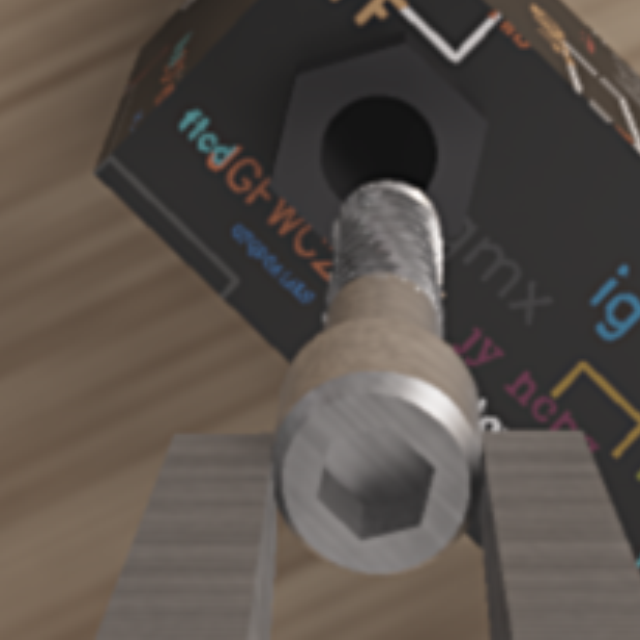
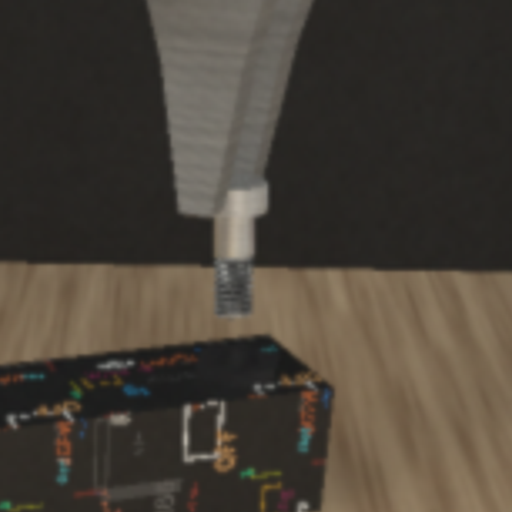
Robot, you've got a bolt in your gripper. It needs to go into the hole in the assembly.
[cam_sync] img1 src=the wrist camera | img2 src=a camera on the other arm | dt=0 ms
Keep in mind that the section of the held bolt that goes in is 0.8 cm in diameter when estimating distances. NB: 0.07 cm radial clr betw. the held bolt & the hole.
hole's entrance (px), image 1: [378, 154]
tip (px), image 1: [387, 230]
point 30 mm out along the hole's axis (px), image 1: [382, 369]
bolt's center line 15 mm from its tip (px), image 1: [381, 361]
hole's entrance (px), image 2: [237, 358]
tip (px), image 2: [233, 313]
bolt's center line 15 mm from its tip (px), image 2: [234, 237]
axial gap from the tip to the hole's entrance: 0.009 m
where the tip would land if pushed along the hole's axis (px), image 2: [229, 358]
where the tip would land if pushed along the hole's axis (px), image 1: [386, 173]
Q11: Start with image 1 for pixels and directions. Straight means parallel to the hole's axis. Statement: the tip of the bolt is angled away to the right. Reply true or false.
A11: true
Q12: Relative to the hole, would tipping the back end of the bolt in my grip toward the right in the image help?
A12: Yes
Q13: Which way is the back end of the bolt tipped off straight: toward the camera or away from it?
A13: The back end is tipped away from the camera.
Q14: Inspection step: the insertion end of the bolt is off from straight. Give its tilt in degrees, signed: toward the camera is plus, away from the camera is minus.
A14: 4°
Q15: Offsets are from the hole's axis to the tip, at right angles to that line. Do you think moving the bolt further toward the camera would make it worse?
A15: No
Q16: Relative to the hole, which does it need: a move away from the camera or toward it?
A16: toward
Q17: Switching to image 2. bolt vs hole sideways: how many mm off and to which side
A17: 2 mm, left
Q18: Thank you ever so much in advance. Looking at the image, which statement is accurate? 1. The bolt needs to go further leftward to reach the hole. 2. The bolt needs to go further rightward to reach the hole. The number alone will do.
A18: 2
